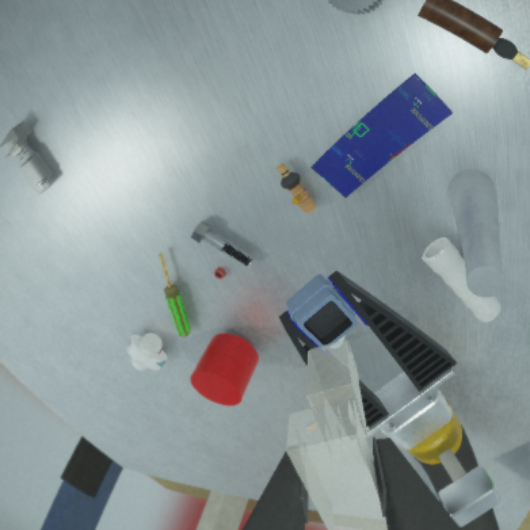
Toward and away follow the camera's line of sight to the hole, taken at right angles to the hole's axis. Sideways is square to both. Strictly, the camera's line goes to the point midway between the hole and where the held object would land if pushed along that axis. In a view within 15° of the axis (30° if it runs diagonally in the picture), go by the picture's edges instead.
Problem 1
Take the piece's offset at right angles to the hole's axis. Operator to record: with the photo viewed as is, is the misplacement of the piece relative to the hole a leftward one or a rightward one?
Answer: Leftward
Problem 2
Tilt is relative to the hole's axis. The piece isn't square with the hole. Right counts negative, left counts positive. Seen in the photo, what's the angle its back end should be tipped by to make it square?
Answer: -10°
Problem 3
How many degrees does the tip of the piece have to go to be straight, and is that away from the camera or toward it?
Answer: 9°, toward the camera
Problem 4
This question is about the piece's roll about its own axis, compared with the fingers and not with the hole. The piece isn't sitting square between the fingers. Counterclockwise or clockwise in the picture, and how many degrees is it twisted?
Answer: Counterclockwise, 12°
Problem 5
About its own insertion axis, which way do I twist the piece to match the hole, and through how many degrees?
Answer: Counterclockwise, through 22 degrees.
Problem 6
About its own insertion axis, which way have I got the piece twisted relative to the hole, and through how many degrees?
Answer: Clockwise, through 22 degrees.
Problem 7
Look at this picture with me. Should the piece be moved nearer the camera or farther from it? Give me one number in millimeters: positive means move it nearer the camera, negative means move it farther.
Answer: +3.6 mm
